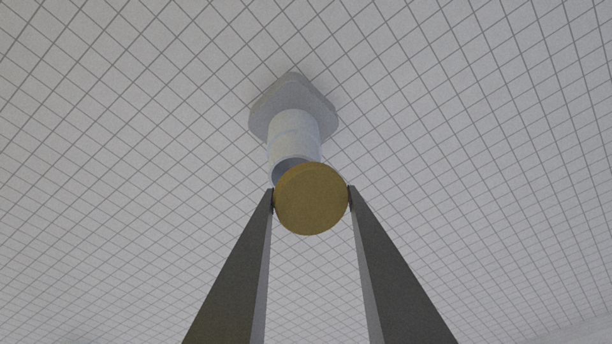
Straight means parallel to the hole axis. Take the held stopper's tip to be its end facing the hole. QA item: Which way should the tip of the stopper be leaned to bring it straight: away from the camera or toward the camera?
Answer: The tip should be leaned 15° toward the camera.
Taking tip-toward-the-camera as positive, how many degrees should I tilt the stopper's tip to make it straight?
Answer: 15 degrees
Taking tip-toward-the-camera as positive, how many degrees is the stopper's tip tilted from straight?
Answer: -15 degrees
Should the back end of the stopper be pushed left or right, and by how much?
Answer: Left, 12°
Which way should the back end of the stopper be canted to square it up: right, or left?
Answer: It should be canted left.
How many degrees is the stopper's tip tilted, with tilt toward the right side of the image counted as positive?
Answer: -12°
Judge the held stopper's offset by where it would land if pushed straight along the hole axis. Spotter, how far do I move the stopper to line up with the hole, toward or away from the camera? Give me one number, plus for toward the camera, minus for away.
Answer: -2.2 mm
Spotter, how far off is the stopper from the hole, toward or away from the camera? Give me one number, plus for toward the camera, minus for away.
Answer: +2.2 mm
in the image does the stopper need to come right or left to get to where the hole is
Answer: left
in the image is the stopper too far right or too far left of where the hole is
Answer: too far right
